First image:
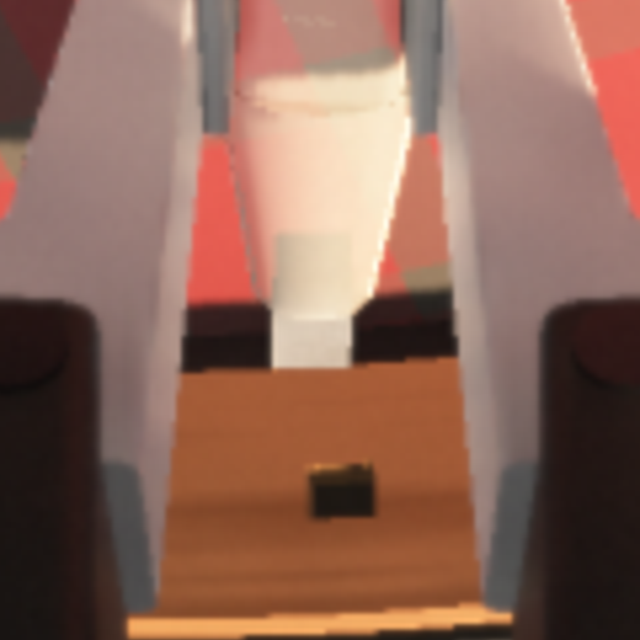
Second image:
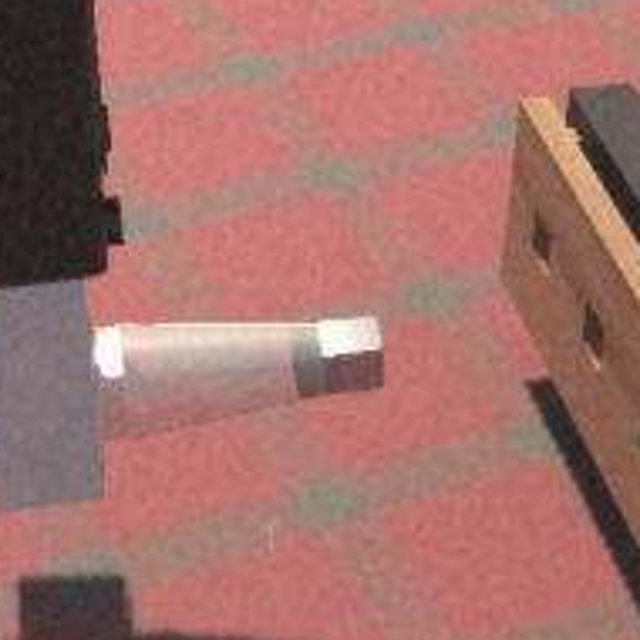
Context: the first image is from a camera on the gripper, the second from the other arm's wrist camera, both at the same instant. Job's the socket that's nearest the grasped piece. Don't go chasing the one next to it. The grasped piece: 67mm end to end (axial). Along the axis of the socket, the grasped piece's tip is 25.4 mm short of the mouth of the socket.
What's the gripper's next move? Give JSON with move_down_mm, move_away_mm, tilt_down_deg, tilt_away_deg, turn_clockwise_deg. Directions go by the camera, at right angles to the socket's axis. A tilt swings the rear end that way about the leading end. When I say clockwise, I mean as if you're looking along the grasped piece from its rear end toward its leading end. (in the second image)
{"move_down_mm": 1.3, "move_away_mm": 1.0, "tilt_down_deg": 1, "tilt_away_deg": -8, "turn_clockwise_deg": 0}
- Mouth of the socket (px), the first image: (341, 490)
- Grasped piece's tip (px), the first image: (311, 342)
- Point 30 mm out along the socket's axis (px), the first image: (303, 290)
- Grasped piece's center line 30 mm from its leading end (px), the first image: (319, 40)
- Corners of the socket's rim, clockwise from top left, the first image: (306, 465), (374, 461), (376, 515), (306, 519)
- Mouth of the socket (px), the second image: (593, 335)
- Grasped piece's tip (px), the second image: (380, 352)
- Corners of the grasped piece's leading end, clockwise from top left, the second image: (376, 316), (383, 348), (384, 388), (376, 355)
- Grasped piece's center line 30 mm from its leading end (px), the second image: (108, 383)
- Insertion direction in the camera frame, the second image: [0.95, -0.06, 0.29]
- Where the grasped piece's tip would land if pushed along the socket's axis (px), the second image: (594, 324)
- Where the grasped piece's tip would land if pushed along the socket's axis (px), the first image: (342, 505)

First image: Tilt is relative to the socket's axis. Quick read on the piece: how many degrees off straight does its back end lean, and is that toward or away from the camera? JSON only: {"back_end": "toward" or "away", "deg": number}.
{"back_end": "away", "deg": 3.8}

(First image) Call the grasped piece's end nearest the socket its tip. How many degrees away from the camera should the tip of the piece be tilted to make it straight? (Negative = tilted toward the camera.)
3.8°
